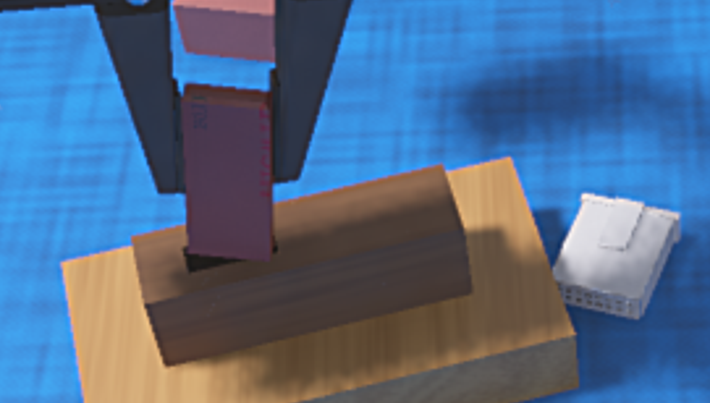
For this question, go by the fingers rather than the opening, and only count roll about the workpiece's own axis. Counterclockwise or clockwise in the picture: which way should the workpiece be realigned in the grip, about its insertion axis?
counterclockwise
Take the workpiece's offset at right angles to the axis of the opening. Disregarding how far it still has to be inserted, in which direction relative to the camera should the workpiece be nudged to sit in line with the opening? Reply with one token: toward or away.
away
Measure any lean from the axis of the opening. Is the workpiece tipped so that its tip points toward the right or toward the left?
Its tip points toward the left.
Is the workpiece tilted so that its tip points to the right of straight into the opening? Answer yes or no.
no
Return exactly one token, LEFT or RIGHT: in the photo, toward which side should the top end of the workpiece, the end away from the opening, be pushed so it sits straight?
LEFT
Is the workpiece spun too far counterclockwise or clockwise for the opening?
Clockwise
